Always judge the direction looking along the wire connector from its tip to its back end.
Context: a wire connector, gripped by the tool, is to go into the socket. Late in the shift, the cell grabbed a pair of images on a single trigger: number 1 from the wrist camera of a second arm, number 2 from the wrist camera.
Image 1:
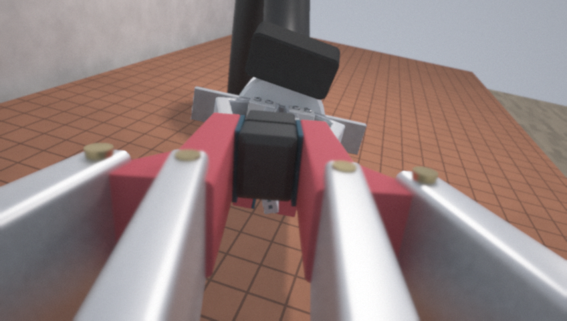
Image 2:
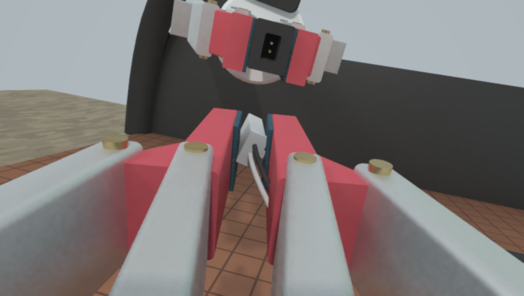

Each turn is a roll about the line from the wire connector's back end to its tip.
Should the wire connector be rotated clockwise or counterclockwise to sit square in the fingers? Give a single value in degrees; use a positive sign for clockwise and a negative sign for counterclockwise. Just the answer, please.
21
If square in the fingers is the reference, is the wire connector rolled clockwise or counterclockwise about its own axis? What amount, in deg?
counterclockwise, 21°
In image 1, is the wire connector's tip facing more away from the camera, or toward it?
toward
